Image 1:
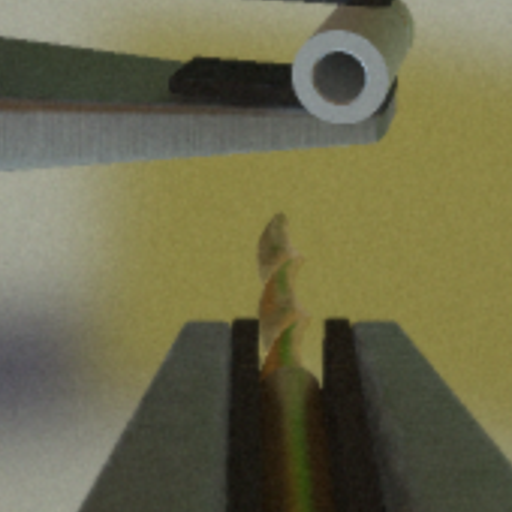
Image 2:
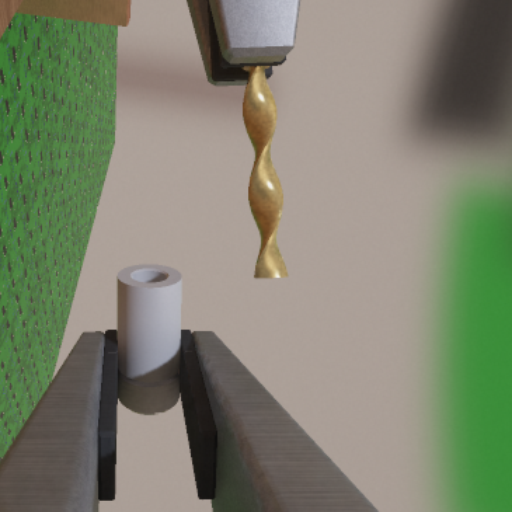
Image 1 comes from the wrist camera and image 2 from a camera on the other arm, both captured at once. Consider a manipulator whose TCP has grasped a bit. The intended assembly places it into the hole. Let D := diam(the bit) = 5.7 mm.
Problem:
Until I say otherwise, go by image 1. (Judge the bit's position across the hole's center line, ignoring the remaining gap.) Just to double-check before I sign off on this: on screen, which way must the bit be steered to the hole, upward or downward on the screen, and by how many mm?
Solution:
Upward, 19.6 mm
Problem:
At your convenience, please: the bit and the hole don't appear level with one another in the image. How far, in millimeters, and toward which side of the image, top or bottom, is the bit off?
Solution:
Toward the bottom, 19.6 mm
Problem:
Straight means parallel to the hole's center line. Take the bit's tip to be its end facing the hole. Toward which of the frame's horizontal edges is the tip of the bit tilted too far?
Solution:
Toward the bottom edge
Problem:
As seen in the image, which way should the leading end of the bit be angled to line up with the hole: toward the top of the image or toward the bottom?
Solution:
top
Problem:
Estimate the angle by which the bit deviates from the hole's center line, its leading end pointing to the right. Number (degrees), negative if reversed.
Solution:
-16
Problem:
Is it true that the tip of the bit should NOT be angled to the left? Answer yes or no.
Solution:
yes
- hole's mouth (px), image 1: (339, 77)
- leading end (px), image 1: (279, 234)
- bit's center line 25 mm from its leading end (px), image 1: (286, 335)
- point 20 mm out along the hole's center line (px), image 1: (300, 135)
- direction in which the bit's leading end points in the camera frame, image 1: [-0.05, -0.22, 0.98]
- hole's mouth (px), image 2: (149, 275)
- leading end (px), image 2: (271, 277)
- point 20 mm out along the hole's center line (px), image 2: (150, 163)
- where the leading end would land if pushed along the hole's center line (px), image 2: (270, 289)
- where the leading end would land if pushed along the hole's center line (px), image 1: (283, 227)
